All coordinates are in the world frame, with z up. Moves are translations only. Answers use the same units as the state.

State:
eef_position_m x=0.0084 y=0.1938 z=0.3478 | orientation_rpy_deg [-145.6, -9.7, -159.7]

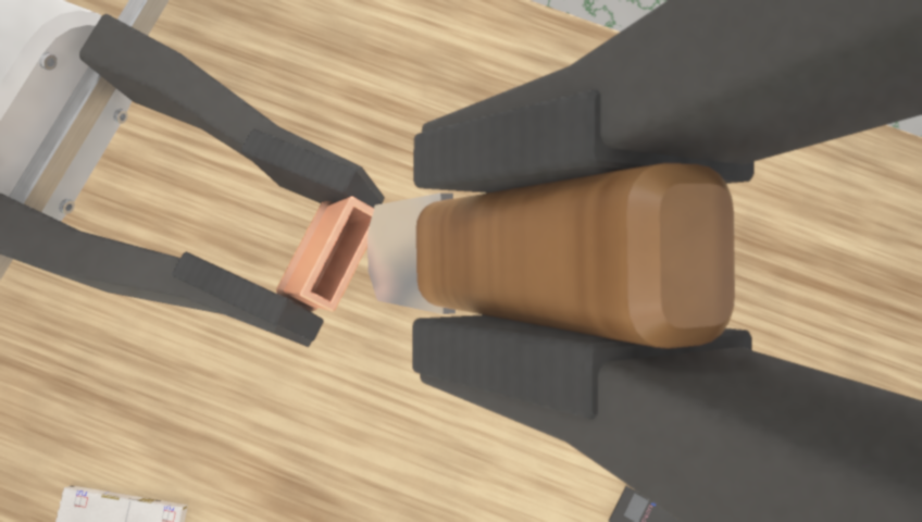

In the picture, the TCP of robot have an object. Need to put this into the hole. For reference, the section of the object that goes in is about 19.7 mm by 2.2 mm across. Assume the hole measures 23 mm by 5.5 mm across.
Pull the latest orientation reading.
[-145.6, -9.7, -159.7]

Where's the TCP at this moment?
x=0.0084 y=0.1938 z=0.3478
